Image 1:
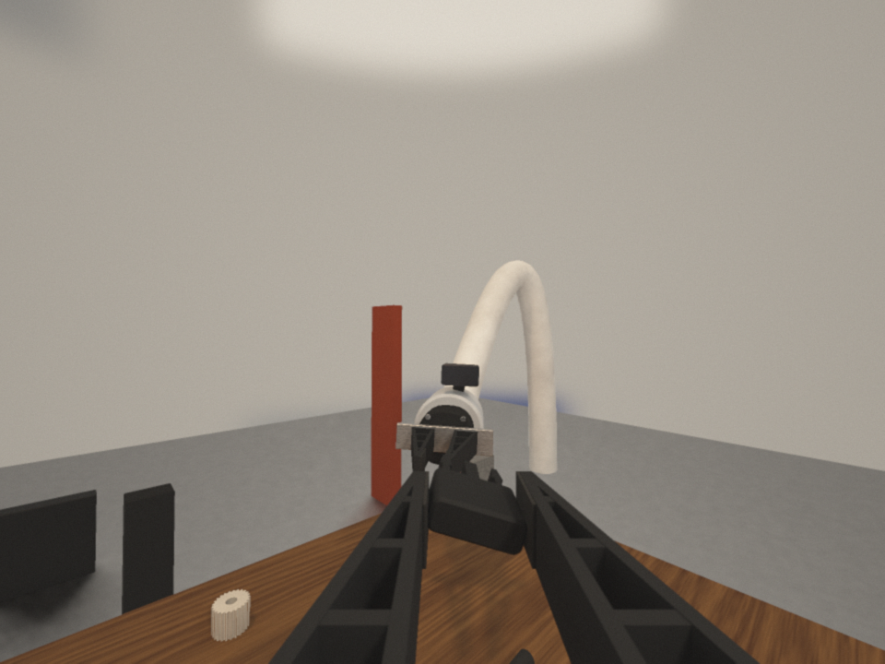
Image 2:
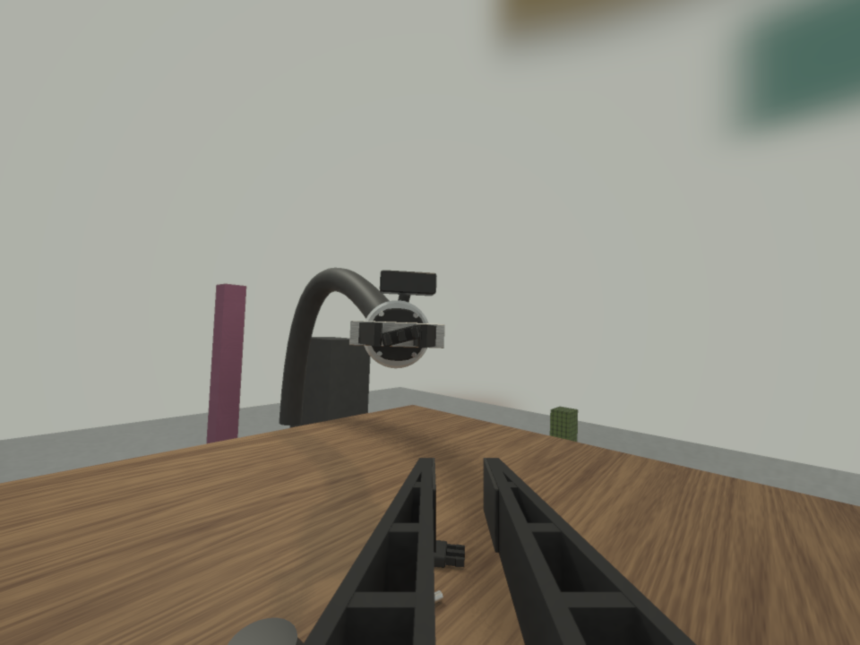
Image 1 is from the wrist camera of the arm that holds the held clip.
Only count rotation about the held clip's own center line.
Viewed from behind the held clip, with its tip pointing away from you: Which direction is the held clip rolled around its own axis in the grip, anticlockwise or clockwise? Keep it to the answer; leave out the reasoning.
clockwise
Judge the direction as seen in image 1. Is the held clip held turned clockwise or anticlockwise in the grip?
clockwise
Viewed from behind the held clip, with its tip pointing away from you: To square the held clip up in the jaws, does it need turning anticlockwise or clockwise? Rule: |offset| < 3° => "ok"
anticlockwise
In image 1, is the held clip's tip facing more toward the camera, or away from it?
away
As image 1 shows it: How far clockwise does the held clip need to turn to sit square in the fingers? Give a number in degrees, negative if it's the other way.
-16
